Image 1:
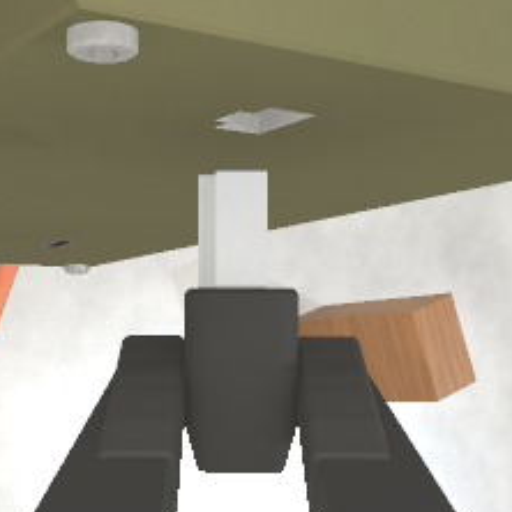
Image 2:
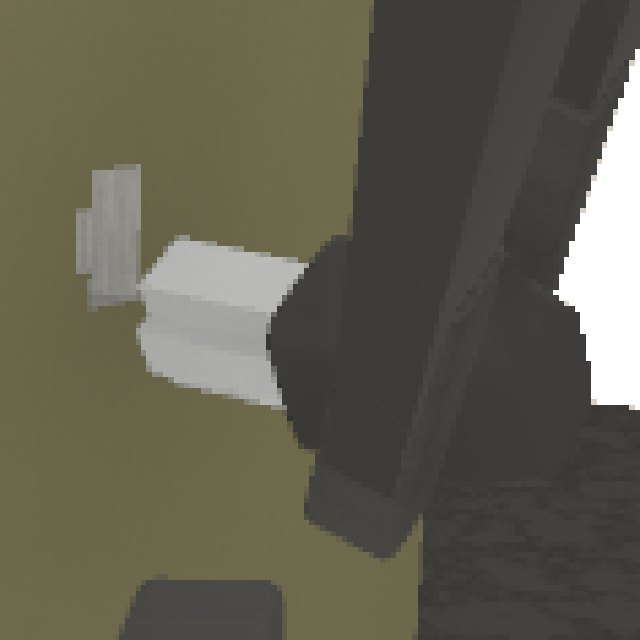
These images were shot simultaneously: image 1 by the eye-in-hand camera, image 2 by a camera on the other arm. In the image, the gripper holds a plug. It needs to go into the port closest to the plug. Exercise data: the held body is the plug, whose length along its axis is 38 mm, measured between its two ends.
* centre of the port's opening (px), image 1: [264, 121]
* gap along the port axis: 6.1 mm
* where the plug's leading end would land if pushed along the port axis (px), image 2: [117, 301]
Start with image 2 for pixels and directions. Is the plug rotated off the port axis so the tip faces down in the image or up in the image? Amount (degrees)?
up, 2°
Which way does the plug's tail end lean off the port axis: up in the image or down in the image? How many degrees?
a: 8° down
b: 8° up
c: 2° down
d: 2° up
c
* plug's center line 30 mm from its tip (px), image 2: [470, 374]
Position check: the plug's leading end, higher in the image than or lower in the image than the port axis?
lower
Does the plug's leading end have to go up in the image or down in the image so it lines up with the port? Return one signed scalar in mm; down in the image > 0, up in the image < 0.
-5.6
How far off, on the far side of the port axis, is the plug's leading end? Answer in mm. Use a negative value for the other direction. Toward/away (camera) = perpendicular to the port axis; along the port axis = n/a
+1.6
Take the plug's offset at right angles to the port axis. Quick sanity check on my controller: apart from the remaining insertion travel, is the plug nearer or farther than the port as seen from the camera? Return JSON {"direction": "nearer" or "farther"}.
{"direction": "farther"}
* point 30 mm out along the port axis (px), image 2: [407, 281]
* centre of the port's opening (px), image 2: [116, 236]
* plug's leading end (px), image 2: [173, 310]
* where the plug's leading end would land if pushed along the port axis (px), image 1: [240, 131]
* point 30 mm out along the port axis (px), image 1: [266, 356]
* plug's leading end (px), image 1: [241, 176]
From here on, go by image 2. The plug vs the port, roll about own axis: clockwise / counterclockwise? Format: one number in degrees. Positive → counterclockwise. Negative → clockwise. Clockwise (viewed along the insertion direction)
+34
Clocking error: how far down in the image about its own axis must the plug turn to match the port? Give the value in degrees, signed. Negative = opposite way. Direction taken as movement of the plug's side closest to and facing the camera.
-34
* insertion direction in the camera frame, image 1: [-0.01, -1.00, 0.06]
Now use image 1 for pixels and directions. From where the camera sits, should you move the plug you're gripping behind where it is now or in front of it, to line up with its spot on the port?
In front
